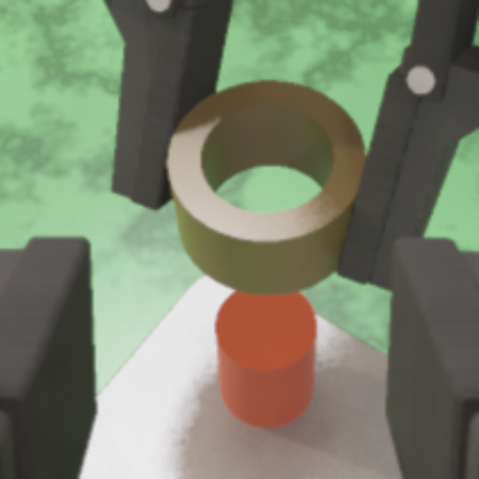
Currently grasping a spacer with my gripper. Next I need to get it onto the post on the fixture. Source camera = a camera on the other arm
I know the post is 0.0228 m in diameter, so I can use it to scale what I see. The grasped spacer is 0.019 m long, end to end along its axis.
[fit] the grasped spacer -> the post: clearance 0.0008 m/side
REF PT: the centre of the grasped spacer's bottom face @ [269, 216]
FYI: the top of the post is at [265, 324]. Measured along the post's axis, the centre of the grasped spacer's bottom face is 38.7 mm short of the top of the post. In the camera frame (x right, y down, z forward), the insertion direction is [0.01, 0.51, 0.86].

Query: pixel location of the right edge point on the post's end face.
[316, 323]
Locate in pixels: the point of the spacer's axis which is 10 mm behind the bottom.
[268, 187]
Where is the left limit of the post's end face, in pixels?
[214, 325]
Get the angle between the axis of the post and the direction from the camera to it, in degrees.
29 deg
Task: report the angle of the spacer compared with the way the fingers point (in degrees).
34 deg
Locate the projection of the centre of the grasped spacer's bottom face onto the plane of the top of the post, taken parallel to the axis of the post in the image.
[271, 315]
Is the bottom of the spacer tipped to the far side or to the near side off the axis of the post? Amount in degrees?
far side, 1 deg
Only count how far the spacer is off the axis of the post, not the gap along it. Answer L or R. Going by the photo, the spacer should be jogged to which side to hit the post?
L
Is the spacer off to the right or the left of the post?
It's off to the right.
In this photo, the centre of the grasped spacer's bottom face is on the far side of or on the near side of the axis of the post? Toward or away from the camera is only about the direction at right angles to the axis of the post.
far side
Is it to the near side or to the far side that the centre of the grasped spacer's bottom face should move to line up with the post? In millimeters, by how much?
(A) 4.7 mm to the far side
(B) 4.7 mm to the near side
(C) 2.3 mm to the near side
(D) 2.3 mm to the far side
C
